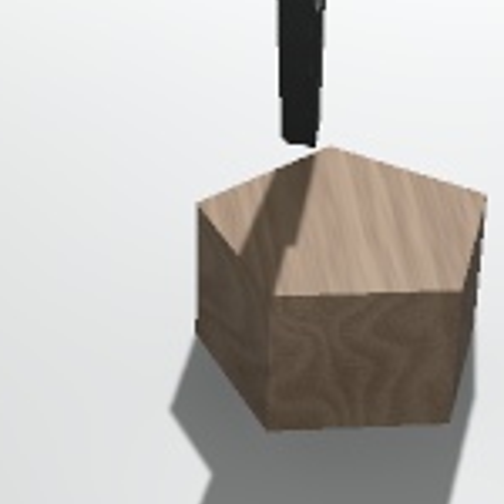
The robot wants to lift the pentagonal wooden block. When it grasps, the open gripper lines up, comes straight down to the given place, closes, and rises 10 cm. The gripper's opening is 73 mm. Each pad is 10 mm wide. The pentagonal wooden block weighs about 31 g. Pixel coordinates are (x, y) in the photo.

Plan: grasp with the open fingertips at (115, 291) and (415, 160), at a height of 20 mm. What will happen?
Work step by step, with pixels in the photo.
Way in: clear.
The fingers overlap it by 9 mm from their tips.
Width at the pads: 37 mm
Once gripped, the pads press on it about 20° from head-on.
Weight: about 31 g
Center of mass: (345, 290), 20 mm horizontally from the middle of where it's gripped
The pads can hold that.
Answer: It's held firmly, and lifts cleanly.
